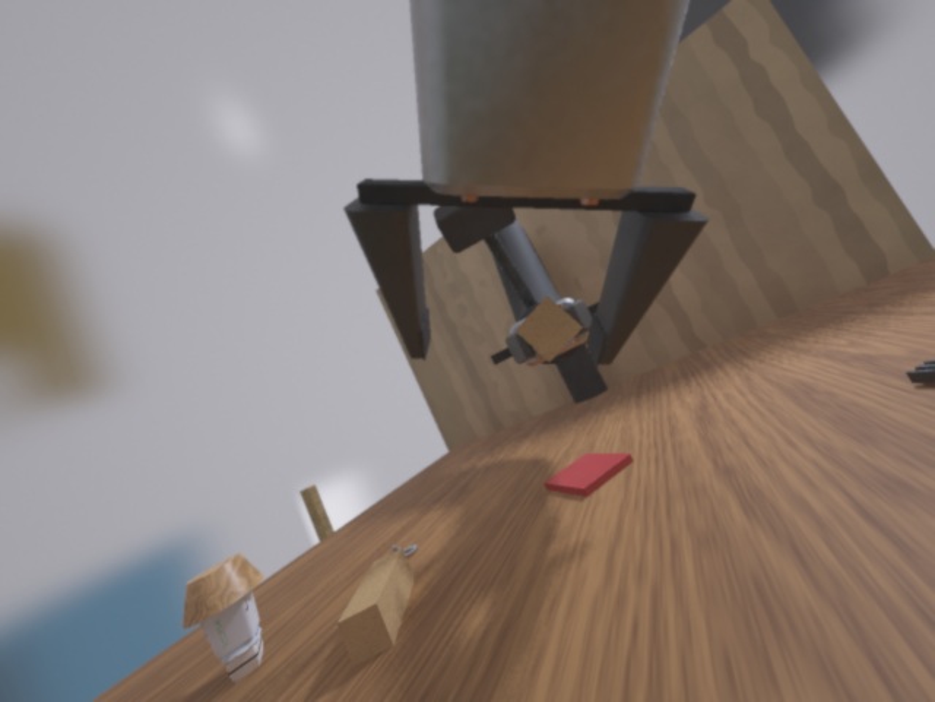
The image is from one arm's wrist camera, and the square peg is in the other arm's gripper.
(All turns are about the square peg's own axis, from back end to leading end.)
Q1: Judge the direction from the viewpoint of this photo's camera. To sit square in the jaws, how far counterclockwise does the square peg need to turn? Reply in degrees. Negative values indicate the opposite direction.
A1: -20
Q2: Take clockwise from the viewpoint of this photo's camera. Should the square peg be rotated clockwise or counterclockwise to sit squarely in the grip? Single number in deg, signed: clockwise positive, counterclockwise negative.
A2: +20
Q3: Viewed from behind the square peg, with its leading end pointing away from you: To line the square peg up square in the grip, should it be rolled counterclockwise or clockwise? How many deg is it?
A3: Counterclockwise, 20°
